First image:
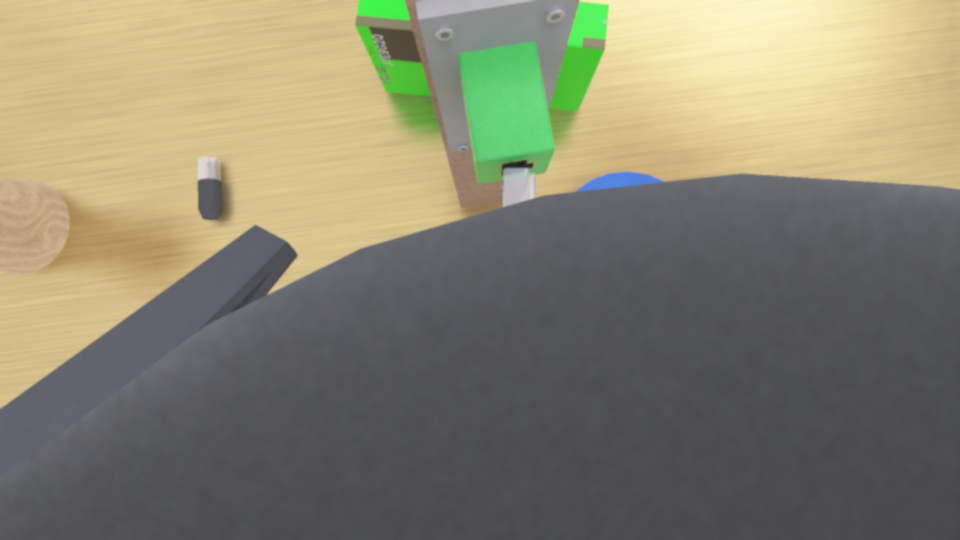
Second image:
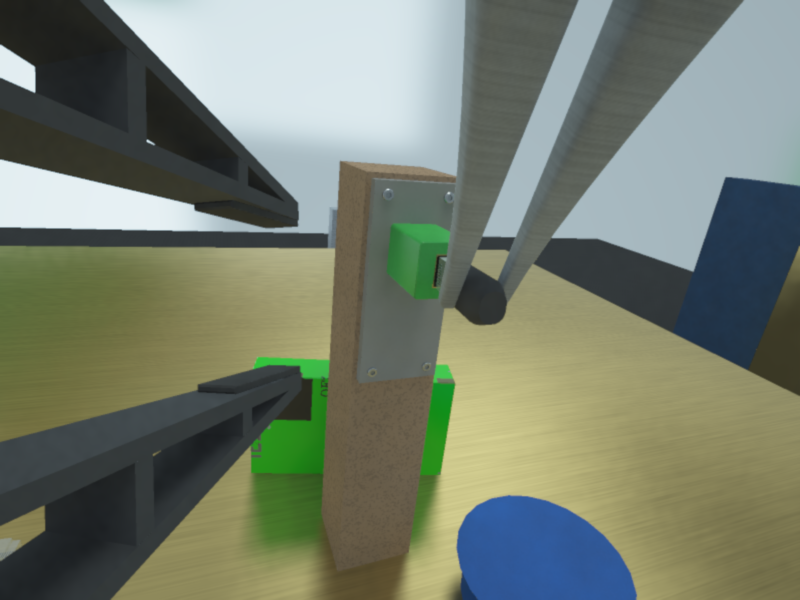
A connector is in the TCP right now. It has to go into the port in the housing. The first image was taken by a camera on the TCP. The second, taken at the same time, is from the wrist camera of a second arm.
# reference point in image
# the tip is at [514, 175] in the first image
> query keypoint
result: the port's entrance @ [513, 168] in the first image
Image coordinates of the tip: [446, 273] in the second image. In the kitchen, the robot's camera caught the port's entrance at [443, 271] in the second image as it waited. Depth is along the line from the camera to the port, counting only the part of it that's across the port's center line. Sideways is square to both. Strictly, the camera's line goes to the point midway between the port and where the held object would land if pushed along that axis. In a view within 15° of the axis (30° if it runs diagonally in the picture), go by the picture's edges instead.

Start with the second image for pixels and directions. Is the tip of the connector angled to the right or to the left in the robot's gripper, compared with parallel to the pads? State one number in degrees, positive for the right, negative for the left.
+1
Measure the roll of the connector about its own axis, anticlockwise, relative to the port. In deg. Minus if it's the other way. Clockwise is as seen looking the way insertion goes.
0
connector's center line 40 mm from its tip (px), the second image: [491, 307]
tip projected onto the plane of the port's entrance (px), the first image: [513, 168]
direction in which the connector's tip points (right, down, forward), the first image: [-0.01, -0.99, 0.17]
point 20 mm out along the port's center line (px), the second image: [470, 290]
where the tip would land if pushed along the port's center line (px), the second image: [443, 271]
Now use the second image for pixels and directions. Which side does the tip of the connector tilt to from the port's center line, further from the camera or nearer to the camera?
further
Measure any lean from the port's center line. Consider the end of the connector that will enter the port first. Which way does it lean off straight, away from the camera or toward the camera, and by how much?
Away from the camera, 10°
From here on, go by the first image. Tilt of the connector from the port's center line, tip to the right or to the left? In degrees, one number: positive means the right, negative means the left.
+8
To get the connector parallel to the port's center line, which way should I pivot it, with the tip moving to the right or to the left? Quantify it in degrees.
left, 8°
